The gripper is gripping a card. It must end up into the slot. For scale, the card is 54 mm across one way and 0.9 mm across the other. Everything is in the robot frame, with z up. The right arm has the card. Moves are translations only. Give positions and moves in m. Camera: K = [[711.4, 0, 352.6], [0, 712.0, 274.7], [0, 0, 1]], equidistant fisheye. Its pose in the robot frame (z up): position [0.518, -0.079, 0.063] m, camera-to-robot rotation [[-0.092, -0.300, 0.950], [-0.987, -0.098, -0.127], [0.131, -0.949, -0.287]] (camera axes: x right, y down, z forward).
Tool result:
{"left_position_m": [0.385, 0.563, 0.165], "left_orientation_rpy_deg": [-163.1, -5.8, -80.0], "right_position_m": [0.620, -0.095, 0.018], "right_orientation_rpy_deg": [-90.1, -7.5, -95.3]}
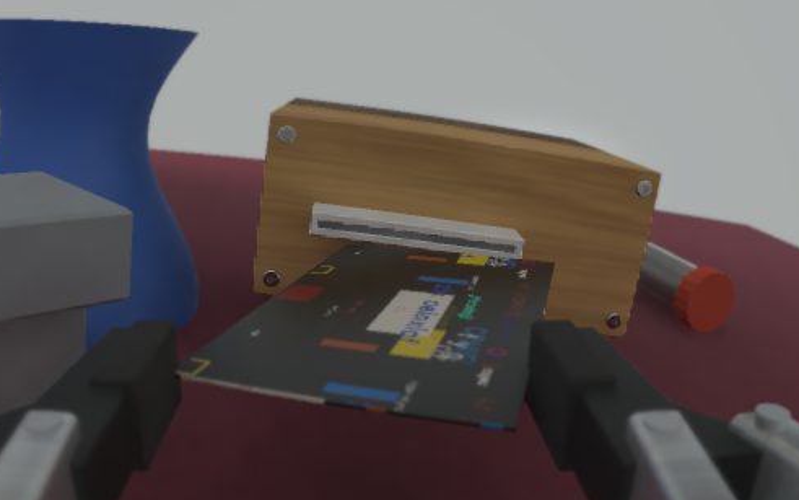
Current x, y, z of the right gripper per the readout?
[0.620, -0.095, 0.018]
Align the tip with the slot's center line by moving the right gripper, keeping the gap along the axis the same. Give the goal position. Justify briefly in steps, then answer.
Now at [0.620, -0.095, 0.018]
Move by [0.001, 0.006, 0.000]
x: 0.620 + 0.001 = 0.621
y: -0.095 + 0.006 = -0.089
z: 0.018 + 0.000 = 0.018
Final answer: [0.621, -0.089, 0.018]
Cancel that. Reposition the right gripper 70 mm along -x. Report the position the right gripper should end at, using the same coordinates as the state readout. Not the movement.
[0.550, -0.095, 0.018]
